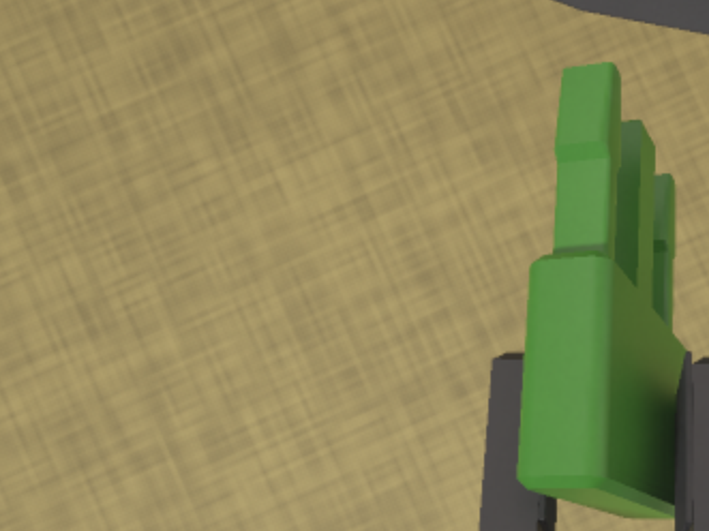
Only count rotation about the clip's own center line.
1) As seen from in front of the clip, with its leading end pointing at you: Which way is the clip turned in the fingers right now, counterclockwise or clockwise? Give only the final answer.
Clockwise
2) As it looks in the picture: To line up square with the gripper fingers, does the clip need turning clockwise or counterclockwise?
Clockwise
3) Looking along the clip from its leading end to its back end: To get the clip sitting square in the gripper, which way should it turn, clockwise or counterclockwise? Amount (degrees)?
Counterclockwise, 17 deg
